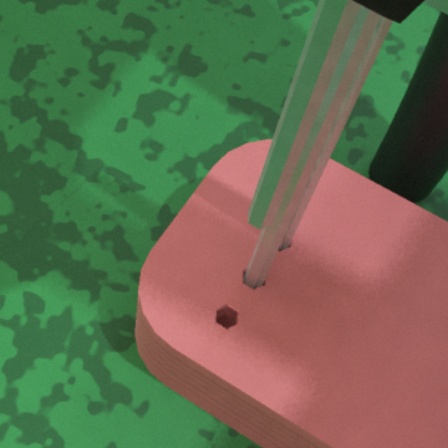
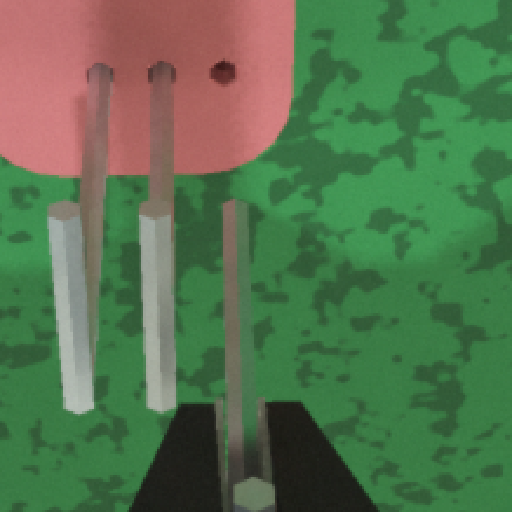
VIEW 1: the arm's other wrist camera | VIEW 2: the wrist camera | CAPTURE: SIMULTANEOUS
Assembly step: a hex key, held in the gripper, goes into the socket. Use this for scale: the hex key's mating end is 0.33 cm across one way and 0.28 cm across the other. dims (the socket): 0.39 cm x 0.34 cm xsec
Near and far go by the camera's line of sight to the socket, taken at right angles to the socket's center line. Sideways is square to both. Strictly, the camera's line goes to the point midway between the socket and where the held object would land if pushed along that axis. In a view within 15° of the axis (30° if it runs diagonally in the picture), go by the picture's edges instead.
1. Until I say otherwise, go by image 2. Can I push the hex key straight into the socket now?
Yes. It's lined up and straight, so slide it straight in.

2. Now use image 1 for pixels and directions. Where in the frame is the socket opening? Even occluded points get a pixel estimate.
x=227, y=316

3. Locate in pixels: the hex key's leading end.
x=259, y=218

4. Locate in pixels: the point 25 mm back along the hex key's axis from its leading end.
x=316, y=64

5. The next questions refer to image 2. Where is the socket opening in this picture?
x=223, y=73

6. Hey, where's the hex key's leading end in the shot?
x=234, y=208

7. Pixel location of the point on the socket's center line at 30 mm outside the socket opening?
x=232, y=209

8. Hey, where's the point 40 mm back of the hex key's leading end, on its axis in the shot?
x=243, y=466

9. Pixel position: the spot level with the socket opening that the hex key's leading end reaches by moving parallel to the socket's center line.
x=225, y=76

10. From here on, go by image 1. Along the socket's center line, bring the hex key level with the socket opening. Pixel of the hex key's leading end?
x=224, y=316
